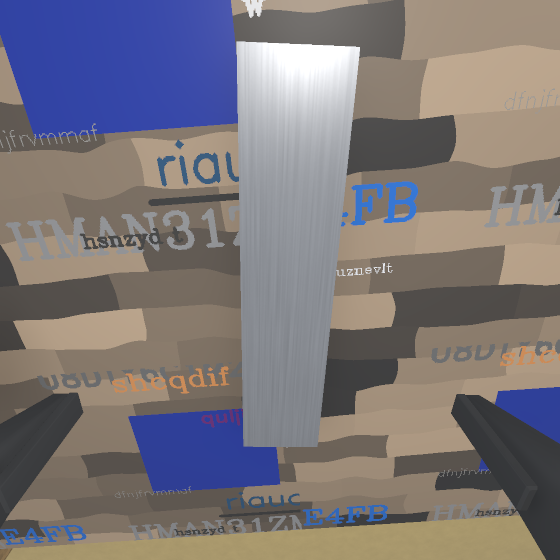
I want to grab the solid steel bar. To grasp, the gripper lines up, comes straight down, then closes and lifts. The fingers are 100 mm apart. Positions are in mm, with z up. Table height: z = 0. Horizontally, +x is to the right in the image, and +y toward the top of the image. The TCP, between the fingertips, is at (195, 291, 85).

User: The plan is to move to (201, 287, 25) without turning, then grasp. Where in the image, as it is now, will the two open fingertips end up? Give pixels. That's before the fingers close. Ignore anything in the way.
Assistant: (172, 310) and (393, 312)

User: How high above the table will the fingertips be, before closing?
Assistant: 25 mm

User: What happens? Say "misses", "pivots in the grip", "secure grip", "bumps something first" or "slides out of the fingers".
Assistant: misses

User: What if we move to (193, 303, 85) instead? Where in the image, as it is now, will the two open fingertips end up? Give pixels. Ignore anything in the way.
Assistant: (58, 362) and (451, 365)

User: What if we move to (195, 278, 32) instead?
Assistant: (157, 337) and (384, 338)

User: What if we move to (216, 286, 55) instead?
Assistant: (189, 350) and (463, 352)

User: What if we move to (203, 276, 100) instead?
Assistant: (92, 497) and (505, 495)

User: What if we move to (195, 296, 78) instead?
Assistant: (90, 370) and (444, 372)
